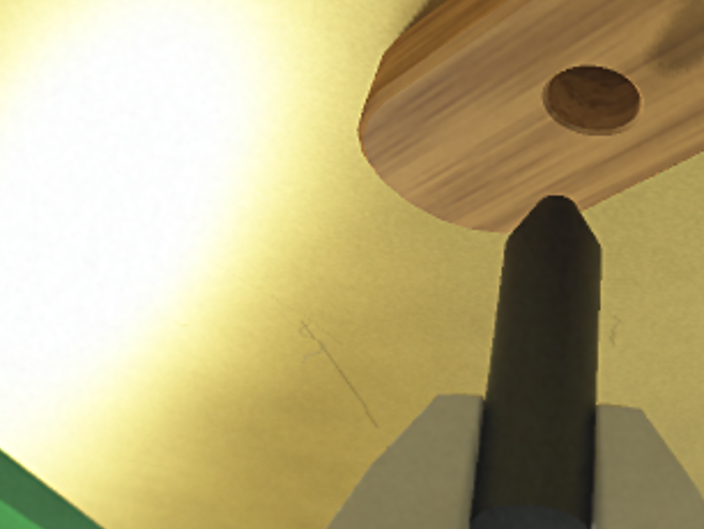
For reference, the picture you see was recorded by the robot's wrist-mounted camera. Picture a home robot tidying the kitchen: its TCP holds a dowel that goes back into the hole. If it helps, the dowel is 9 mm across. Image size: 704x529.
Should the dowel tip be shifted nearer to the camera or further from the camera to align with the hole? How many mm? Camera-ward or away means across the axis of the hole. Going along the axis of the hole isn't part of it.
Nearer, 6.5 mm
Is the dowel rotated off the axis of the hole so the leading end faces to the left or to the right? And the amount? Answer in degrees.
Left, 4°
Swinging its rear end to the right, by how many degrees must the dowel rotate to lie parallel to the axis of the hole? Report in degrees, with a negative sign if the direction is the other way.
-4
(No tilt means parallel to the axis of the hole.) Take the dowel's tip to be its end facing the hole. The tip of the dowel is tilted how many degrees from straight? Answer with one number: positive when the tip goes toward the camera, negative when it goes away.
-6°
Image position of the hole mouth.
[593, 102]
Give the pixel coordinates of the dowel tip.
[556, 208]
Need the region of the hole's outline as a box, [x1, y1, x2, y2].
[546, 68, 640, 133]
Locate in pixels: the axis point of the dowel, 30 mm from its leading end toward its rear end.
[532, 505]
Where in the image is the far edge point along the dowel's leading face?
[554, 222]
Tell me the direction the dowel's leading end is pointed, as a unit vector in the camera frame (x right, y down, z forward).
[0.06, -0.65, 0.75]
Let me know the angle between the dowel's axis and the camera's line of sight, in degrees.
47°
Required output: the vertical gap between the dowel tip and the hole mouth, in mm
8.7 mm
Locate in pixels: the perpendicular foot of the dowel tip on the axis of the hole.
[581, 170]
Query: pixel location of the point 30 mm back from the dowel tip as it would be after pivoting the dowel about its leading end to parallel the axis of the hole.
[500, 520]
